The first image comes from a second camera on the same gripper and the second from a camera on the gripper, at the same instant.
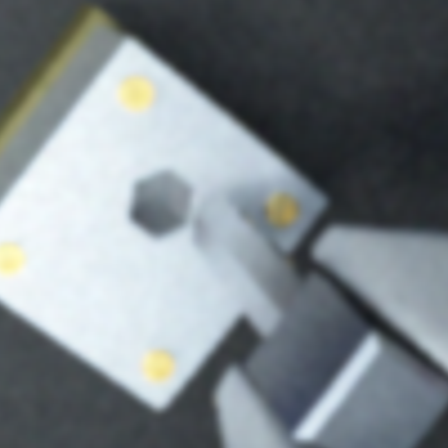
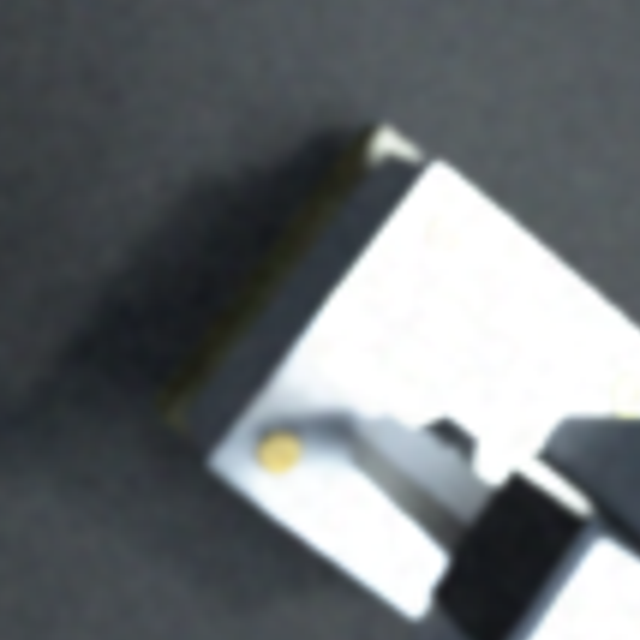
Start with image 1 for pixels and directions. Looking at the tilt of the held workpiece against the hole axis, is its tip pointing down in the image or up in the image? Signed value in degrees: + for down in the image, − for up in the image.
-2
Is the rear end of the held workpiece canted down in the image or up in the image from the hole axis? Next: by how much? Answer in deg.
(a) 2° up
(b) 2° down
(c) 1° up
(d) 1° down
b
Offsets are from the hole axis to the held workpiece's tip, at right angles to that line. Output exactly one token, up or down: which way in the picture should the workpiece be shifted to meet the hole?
up
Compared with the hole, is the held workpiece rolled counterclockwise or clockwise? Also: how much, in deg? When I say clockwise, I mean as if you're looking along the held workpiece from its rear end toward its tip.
counterclockwise, 4°
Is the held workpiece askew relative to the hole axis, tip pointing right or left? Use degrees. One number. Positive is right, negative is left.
1
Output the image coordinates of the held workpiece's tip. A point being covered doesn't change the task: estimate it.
(218, 227)
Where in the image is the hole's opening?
(162, 204)
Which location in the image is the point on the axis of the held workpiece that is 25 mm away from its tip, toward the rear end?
(274, 291)
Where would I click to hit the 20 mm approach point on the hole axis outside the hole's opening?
(203, 244)
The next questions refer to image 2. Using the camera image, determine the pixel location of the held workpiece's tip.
(384, 447)
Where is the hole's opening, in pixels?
(438, 458)
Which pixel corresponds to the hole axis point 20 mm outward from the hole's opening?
(496, 514)
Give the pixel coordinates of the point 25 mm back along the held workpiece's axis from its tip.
(460, 510)
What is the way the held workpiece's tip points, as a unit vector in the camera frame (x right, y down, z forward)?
[0.00, -0.15, 0.99]
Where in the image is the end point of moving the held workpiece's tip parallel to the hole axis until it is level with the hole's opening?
(375, 438)
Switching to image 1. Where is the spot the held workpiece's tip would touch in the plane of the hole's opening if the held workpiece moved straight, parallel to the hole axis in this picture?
(210, 220)
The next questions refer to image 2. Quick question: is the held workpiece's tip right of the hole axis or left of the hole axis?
left
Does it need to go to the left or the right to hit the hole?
right
